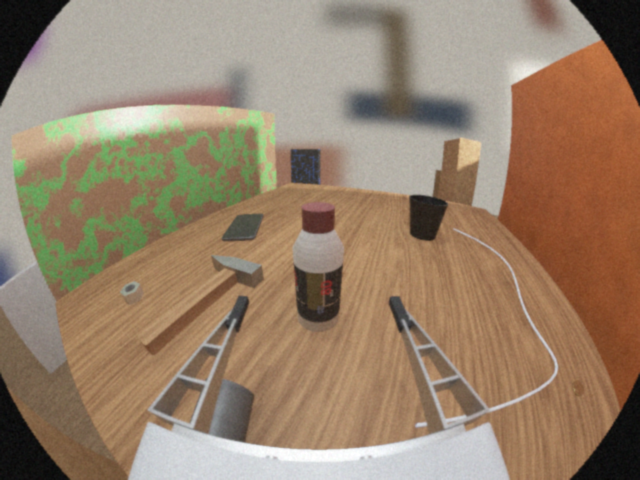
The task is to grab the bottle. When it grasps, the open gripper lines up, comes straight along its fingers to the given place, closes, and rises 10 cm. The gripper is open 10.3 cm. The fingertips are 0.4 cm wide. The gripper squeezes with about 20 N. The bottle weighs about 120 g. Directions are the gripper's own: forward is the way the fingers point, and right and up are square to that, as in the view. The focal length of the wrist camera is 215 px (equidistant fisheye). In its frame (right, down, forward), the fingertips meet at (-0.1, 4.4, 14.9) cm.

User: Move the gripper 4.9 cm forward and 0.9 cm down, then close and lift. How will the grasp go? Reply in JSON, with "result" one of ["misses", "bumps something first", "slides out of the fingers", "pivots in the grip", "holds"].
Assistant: {"result": "holds"}

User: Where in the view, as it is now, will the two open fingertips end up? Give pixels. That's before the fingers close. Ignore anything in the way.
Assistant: (264, 272) and (373, 272)

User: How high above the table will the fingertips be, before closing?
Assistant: 6.4 cm

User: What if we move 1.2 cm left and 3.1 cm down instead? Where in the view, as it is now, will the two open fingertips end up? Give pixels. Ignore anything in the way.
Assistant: (242, 326) and (367, 328)

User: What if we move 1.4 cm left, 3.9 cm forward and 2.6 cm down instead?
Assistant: (250, 292) and (358, 294)

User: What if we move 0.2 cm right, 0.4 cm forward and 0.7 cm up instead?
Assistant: (251, 289) and (391, 289)

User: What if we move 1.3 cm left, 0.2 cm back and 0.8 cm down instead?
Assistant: (235, 308) and (371, 310)

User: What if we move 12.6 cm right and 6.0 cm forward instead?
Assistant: (394, 258) and (473, 256)

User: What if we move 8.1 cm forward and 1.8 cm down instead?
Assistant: (271, 263) and (366, 263)

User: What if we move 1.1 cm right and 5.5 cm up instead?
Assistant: (251, 229) and (418, 230)

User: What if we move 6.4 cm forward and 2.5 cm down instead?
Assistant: (269, 277) and (368, 277)
